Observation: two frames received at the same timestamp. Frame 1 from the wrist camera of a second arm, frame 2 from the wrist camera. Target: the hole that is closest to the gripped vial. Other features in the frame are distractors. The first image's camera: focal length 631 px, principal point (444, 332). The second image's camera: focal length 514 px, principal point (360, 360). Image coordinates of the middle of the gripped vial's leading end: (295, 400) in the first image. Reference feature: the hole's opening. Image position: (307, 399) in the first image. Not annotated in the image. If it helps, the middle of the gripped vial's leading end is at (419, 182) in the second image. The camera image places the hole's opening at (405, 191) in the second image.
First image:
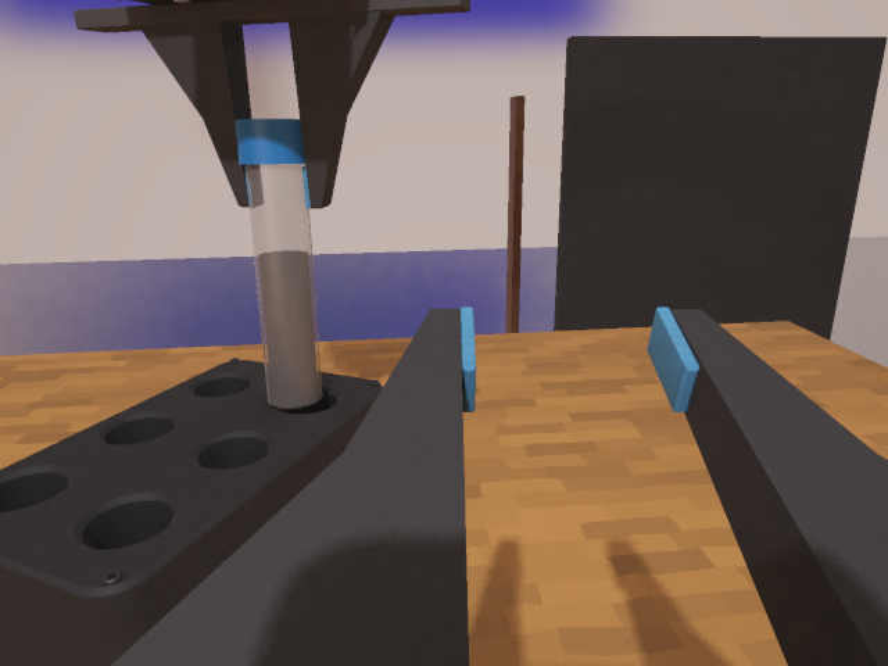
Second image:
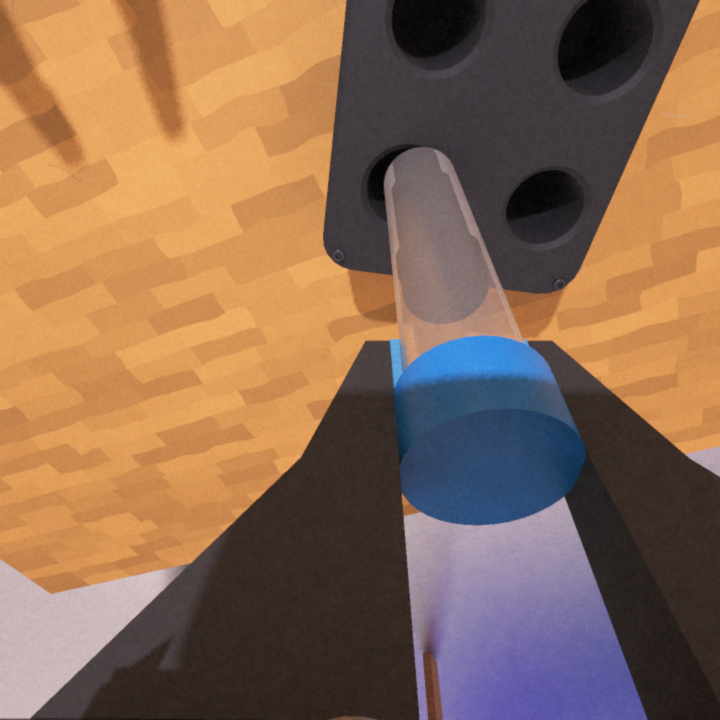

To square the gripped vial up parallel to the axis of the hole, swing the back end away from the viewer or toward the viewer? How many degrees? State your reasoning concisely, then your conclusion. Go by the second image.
If it were straight, the gripped vial would be seen about 20° from end-on
It's seen about 22° from end-on
Its back end leans 22 - 20 = 2° away from the viewer, so its tip points toward the viewer
So: toward, 2 degrees

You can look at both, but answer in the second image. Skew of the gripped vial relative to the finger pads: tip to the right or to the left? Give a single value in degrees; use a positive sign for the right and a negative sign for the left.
-1

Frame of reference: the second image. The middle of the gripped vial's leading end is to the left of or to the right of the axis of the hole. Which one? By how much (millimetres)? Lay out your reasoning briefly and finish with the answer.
Tip at (419, 182), hole at (405, 191)
Gap along the axis ≈ 0.5 mm
Pushed straight in, it lands at (419, 182)
Its miss has a component of 15.2 px to the right
Scale that way ≈ 3.54 px/mm
Offset = 15.2 / 3.54 = 4.3 mm
So: right, 4.3 mm

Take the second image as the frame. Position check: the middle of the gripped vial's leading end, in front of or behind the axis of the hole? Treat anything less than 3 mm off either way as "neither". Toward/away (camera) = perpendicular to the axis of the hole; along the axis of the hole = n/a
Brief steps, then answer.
The second image: tip at (419, 182), hole at (405, 191)
The first image: tip at (295, 400), hole at (307, 399)
Let g be the gap along the axis, d the offset away from the second image's camera, and s the offset to the right in the second image
s ≈ 4.3 mm
In the second image it looks -1.3 mm out along the axis: 0.34 g + 0.94 d - 0.04 s = -1.3
In the first image it looks 0.3 mm out along the axis: 0.92 g + 0.39 d + 0.09 s = 0.3
Solving: g = 0.5 mm, d = -1.4 mm
So: neither

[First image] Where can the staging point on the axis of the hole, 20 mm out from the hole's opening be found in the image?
(303, 350)

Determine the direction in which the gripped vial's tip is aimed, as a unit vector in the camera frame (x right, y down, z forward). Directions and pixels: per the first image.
[0.01, 0.96, 0.27]

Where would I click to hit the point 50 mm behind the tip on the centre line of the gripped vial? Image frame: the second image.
(441, 273)

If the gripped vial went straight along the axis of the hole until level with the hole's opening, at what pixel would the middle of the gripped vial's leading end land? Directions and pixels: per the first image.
(295, 401)
